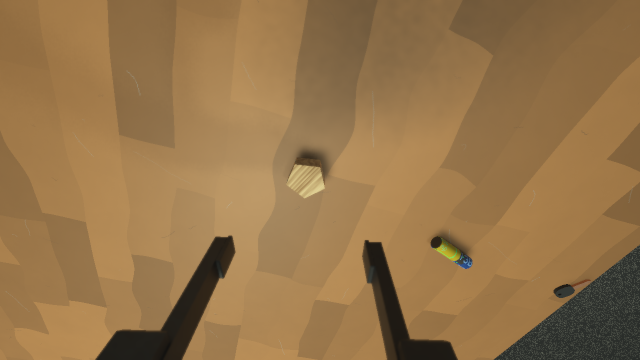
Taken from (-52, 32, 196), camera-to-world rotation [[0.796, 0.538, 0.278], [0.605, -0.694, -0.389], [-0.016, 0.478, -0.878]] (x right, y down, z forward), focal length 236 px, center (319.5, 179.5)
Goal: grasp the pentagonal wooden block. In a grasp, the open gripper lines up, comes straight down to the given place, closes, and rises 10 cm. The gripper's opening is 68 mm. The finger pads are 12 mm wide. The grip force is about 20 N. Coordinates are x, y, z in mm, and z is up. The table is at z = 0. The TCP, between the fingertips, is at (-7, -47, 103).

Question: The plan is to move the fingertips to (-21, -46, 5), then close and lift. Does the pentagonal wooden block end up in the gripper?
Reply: No.

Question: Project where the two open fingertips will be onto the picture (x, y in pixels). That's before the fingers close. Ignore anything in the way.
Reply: (258, 154) and (336, 157)

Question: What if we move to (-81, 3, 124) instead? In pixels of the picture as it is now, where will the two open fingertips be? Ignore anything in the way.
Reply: (54, 69) and (297, 77)

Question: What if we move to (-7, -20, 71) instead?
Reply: (273, 178) and (385, 182)
